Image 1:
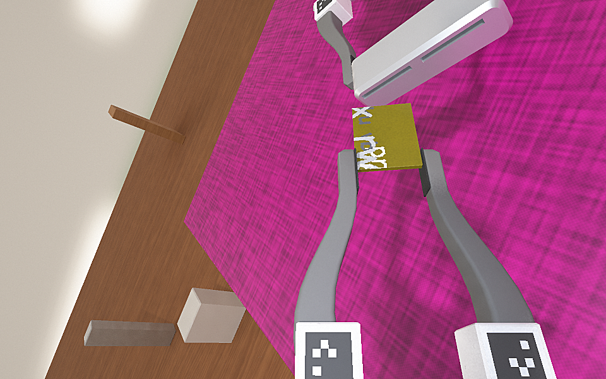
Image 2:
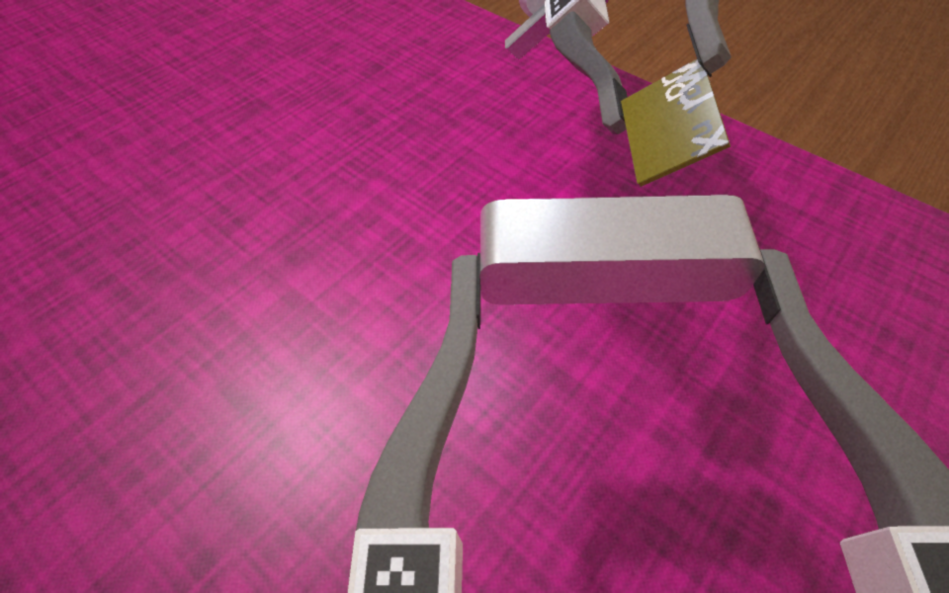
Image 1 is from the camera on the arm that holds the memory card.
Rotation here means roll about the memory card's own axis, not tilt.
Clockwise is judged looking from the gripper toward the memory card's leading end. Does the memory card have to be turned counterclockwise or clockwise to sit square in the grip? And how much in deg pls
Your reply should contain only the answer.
Clockwise, 7.6 degrees
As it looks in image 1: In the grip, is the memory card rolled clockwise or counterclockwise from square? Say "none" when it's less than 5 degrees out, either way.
Counterclockwise
